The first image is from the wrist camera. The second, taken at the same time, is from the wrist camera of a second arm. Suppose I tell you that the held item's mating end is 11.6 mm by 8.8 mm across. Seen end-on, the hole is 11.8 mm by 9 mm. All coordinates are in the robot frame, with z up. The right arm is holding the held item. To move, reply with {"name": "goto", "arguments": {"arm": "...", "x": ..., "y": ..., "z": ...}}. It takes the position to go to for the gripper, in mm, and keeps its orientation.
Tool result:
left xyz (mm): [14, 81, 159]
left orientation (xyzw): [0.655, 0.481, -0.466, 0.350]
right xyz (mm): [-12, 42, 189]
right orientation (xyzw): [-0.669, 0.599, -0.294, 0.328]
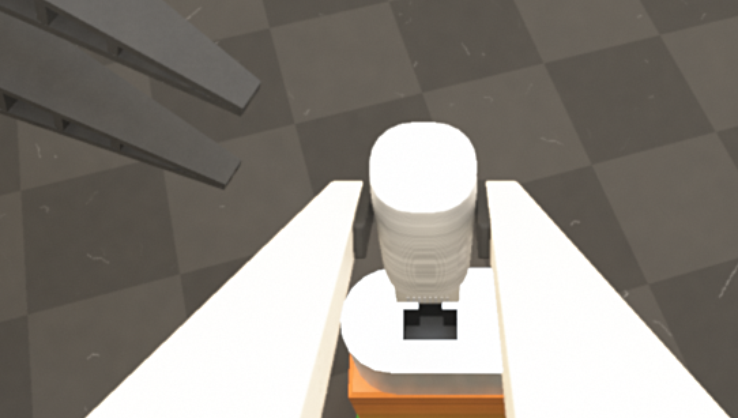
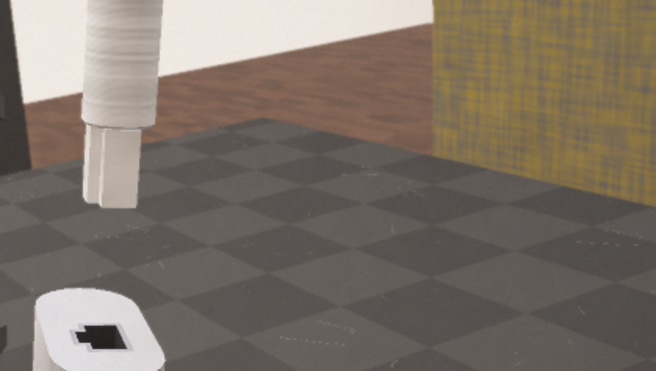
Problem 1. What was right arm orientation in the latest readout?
[-0.669, 0.599, -0.294, 0.328]
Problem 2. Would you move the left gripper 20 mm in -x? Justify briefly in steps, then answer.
Now at [14, 81, 159]
Move by [-20, 0, 0]
x: 14 - 20 = -6
y: 81 + 0 = 81
z: 159 + 0 = 159
Answer: {"name": "goto", "arguments": {"arm": "left", "x": -6, "y": 81, "z": 159}}
